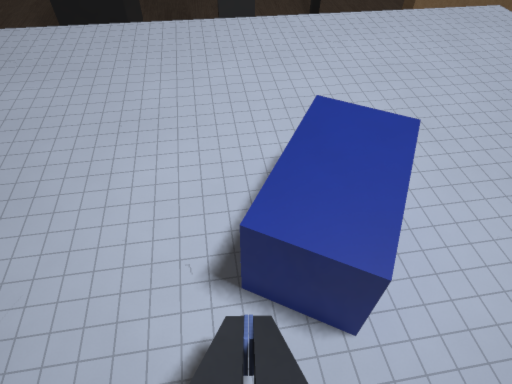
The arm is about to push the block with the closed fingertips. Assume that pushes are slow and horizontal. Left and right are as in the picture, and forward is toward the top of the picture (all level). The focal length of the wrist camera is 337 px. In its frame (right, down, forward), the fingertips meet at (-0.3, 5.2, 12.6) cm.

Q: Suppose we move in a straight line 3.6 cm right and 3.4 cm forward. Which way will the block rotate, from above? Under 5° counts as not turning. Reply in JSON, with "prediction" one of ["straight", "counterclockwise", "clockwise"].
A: {"prediction": "counterclockwise"}

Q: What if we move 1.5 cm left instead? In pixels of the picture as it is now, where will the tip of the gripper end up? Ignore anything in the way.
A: (208, 330)

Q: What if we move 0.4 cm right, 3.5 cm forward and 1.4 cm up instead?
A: (259, 232)

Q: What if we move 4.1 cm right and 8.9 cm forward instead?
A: (326, 167)

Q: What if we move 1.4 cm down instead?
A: (248, 343)

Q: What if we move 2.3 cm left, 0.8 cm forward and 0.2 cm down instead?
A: (191, 311)

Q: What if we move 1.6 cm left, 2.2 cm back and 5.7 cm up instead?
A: (170, 336)

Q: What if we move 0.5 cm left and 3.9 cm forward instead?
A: (238, 243)

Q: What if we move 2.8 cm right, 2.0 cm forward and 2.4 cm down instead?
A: (308, 307)
